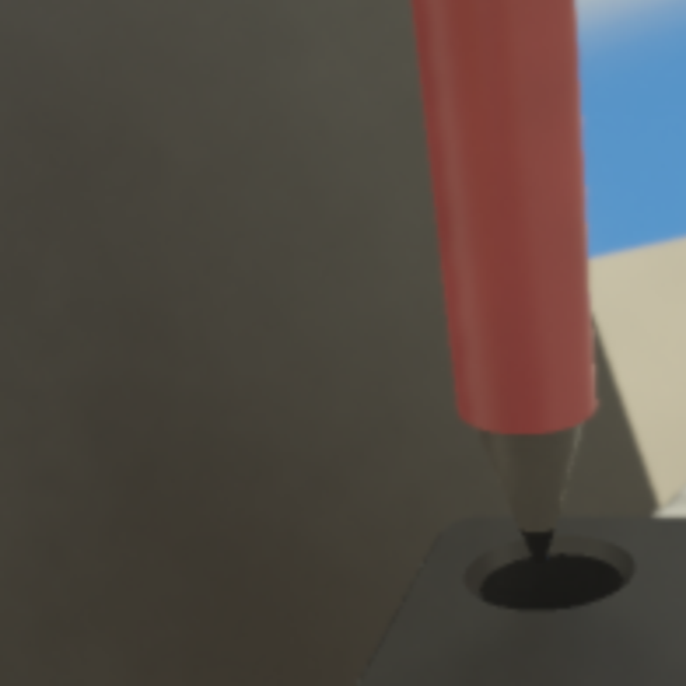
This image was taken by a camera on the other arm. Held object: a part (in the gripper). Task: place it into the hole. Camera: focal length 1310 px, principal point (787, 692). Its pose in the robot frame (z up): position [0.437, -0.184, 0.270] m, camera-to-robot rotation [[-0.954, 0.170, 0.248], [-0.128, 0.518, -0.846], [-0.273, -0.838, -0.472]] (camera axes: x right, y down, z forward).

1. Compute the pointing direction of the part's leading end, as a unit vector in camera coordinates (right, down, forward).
[-0.04, 0.82, 0.57]

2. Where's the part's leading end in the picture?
(539, 559)

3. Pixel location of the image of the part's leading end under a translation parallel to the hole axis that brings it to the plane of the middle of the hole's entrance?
(542, 582)

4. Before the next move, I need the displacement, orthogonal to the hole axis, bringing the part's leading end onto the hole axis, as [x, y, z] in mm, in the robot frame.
[-0.1, -1.8, 0.0]

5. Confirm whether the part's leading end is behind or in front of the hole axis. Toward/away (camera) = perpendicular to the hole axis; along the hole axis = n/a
In front

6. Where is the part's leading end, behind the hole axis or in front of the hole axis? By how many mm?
In front, 2 mm

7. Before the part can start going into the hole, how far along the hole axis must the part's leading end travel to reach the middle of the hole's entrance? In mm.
2 mm

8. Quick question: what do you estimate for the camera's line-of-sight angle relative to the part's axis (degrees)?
61°

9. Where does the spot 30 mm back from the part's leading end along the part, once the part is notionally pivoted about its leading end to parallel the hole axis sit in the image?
(491, 114)

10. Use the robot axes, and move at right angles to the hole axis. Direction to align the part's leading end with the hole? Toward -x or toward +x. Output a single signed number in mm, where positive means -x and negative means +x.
0

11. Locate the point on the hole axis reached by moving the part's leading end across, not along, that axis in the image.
(548, 549)

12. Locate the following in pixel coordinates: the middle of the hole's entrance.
(550, 571)

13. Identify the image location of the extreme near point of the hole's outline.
(554, 603)

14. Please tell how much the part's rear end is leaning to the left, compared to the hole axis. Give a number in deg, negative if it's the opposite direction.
-1

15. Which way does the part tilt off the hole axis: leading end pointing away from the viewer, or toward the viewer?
Away
